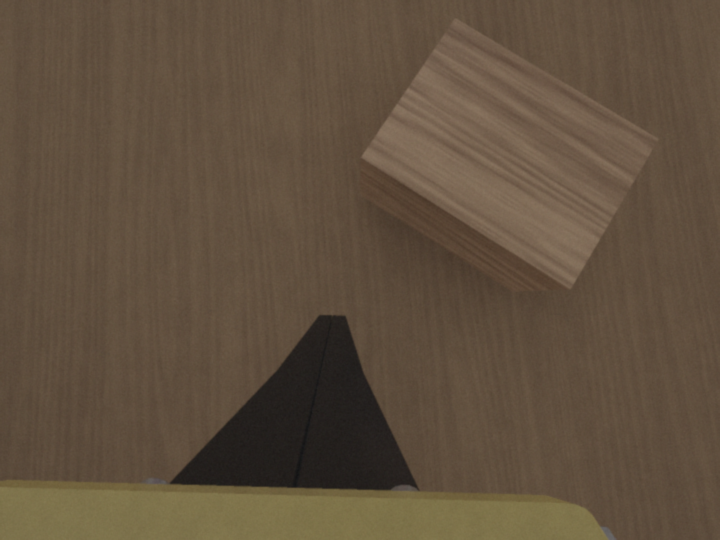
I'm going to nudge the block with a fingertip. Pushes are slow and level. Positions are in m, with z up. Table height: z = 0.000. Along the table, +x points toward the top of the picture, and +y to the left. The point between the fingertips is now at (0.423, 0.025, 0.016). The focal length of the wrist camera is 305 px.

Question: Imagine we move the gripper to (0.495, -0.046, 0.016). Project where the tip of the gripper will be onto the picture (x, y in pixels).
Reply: (504, 156)

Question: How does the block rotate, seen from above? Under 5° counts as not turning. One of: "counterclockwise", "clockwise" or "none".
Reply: none
